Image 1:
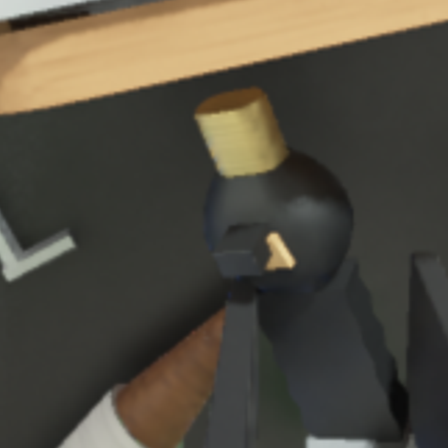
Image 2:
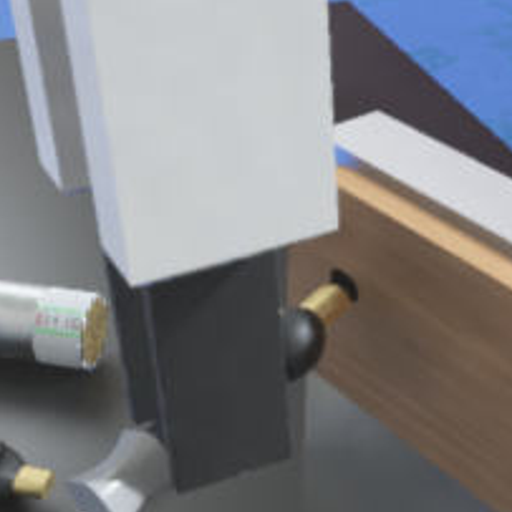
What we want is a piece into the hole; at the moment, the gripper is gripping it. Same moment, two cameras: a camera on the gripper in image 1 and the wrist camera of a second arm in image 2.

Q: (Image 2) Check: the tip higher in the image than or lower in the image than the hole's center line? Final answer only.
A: Lower
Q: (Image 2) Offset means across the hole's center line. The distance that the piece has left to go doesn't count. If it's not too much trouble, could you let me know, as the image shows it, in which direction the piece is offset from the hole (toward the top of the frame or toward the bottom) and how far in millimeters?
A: Toward the bottom of the frame, 1.4 mm
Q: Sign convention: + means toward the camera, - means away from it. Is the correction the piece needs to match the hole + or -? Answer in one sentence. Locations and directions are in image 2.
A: The correction is -.
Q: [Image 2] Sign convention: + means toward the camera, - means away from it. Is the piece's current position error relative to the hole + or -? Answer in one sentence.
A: The error is +.
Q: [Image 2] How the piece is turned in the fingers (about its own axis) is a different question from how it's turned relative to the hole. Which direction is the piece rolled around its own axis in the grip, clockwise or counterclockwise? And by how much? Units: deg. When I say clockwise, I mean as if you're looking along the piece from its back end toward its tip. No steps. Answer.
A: Counterclockwise, 21°
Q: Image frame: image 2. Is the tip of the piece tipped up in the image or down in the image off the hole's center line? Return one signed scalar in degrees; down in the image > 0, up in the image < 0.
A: -16
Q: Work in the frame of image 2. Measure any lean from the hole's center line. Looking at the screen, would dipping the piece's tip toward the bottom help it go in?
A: Yes
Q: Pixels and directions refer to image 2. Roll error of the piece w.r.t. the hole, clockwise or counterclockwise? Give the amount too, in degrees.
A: Counterclockwise, 29°
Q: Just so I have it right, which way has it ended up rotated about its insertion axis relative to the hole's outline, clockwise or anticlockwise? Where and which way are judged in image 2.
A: Anticlockwise
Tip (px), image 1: [228, 101]
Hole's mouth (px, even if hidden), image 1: [182, 59]
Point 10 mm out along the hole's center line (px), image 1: [204, 153]
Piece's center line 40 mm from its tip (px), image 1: [348, 391]
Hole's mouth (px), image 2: [344, 285]
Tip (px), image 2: [335, 297]
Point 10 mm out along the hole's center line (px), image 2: [301, 303]
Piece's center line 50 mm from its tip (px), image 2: [132, 474]
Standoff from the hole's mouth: 5.1 mm
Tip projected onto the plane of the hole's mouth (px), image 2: [357, 288]
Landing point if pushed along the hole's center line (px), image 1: [218, 53]
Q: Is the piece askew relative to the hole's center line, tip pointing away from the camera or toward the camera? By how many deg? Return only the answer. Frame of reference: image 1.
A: Toward, 13°
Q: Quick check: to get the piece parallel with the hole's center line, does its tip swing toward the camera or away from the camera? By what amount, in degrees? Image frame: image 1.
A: Away, 13°
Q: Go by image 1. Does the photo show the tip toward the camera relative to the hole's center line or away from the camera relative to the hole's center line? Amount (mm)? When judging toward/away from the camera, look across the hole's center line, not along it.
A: Toward, 1.5 mm
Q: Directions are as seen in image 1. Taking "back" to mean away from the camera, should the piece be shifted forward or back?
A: back
